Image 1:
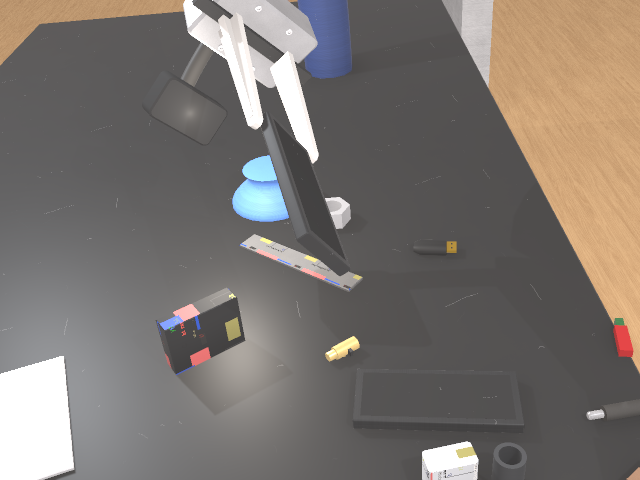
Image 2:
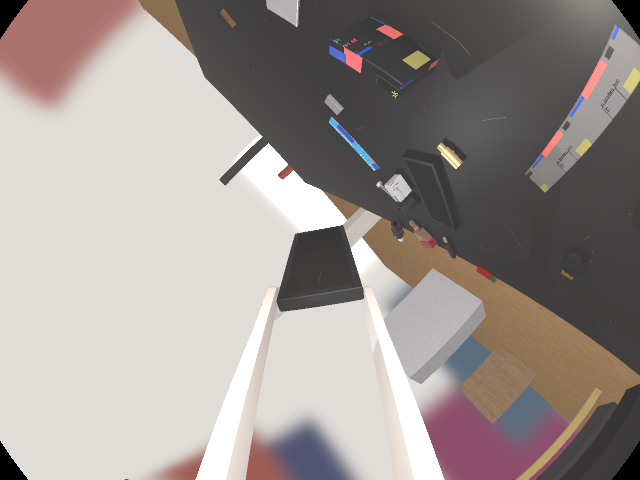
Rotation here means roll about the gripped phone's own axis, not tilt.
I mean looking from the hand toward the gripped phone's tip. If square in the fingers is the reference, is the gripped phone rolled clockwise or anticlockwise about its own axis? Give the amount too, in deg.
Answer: 11° anticlockwise
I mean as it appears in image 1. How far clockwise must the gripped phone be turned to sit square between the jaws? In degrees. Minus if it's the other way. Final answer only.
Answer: -11
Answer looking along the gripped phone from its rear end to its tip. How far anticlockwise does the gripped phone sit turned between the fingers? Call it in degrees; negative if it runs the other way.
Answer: 11
